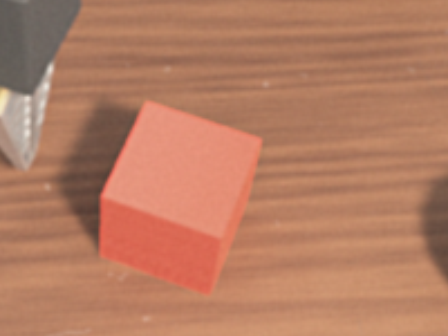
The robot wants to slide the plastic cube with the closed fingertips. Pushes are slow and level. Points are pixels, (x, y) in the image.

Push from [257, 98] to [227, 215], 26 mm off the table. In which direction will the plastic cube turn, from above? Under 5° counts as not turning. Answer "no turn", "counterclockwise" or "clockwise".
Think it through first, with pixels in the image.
In the image, it goes mostly down.
The center of mass is at [178, 199].
The push's line passes right of the center of mass.
Pushing down, right of the center of mass, turns it clockwise.
Answer: clockwise
